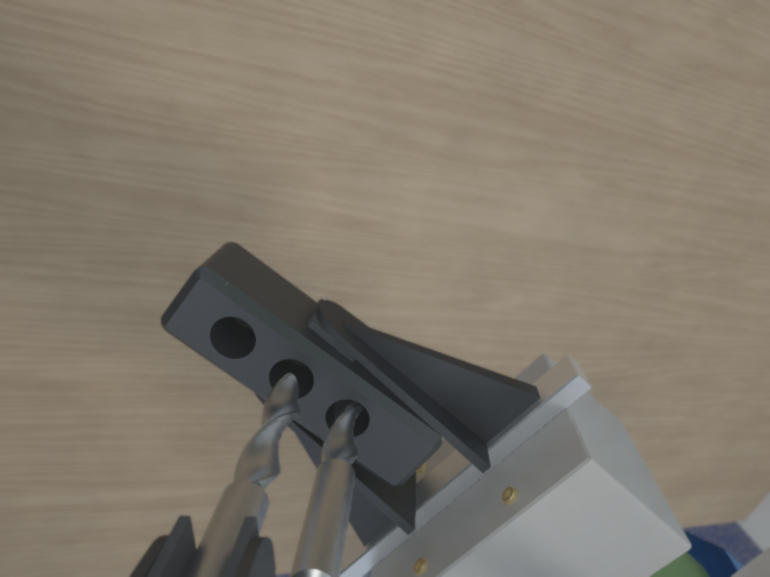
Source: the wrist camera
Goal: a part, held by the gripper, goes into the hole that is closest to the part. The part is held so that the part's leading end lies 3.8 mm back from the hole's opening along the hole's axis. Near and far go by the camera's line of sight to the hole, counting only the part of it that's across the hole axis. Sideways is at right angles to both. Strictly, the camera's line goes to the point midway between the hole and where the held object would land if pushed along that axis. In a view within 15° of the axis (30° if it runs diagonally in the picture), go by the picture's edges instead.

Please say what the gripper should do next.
It's lined up and straight, so slide it straight in.
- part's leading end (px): (290, 388)
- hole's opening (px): (291, 379)
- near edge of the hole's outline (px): (298, 360)
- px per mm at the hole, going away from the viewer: 3.3
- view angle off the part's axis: 32 degrees
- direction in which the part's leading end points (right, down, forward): [0.05, -0.35, 0.94]
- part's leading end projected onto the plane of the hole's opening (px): (293, 381)
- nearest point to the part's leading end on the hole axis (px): (288, 386)
